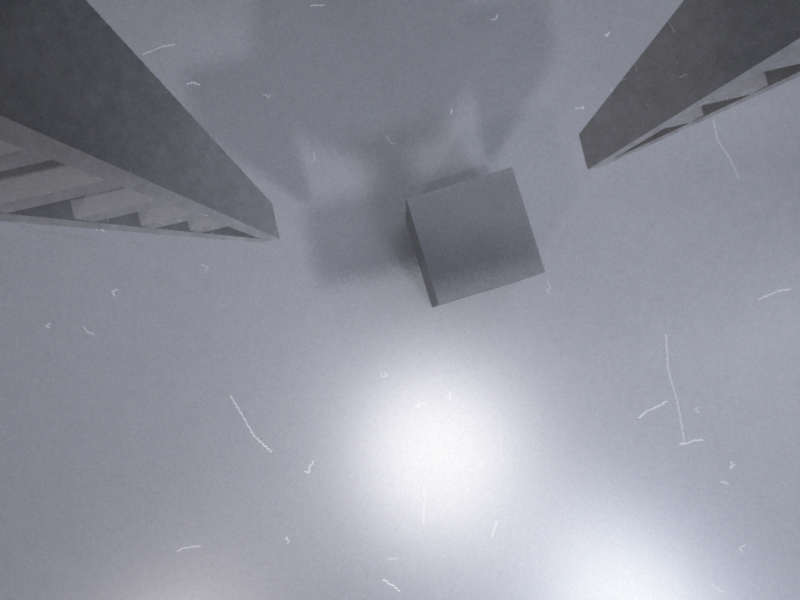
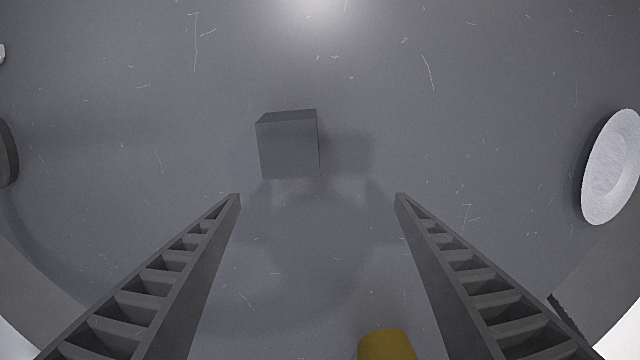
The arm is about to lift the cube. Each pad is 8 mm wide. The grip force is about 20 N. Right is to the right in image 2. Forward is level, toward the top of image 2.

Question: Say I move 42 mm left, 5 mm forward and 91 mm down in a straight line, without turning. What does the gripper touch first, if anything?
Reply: The cube
